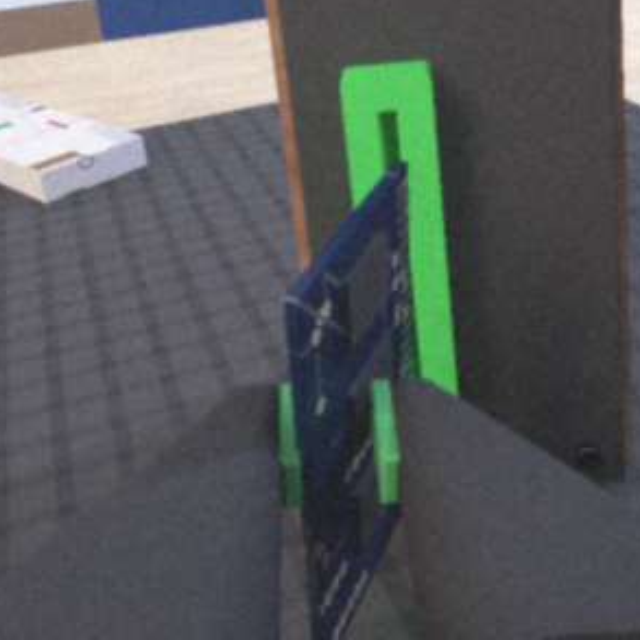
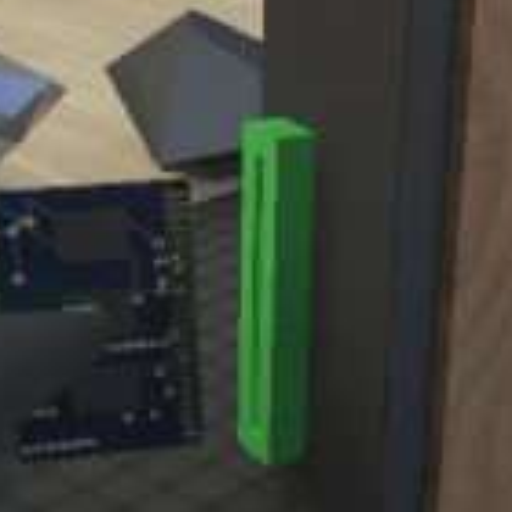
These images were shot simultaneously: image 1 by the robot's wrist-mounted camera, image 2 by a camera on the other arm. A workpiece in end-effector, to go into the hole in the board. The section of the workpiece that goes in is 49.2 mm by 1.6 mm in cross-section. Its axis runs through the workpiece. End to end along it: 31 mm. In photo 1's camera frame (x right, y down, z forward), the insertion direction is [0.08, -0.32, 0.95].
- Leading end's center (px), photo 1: (406, 334)
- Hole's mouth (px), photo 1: (405, 285)
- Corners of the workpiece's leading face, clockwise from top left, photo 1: (396, 163), (409, 164), (416, 482), (405, 479)
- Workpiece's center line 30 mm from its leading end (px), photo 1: (309, 498)
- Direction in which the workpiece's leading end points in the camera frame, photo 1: [0.41, -0.38, 0.83]
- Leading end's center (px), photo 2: (196, 316)
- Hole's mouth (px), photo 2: (256, 298)
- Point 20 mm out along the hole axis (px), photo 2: (145, 319)
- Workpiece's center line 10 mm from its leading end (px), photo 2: (135, 322)
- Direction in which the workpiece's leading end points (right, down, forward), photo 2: [0.98, -0.08, 0.18]
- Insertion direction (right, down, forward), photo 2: [0.85, -0.13, 0.51]
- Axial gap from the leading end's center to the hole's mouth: 11 mm
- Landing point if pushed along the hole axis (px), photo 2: (256, 305)
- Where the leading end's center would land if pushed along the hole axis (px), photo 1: (406, 292)

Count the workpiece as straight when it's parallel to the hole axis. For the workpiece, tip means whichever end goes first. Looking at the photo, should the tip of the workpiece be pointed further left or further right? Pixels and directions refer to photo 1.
It should be pointed further left.

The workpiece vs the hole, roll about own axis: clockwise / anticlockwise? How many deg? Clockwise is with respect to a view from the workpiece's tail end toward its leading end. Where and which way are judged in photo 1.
Clockwise, 4.6°

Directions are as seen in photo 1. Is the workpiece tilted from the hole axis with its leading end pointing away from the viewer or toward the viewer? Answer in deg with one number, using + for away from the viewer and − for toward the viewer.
-5.3

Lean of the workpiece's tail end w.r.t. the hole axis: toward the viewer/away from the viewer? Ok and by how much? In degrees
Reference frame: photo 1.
Away, 5.3°

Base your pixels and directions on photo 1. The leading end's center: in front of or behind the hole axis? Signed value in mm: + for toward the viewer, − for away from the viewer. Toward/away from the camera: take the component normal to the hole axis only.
-1
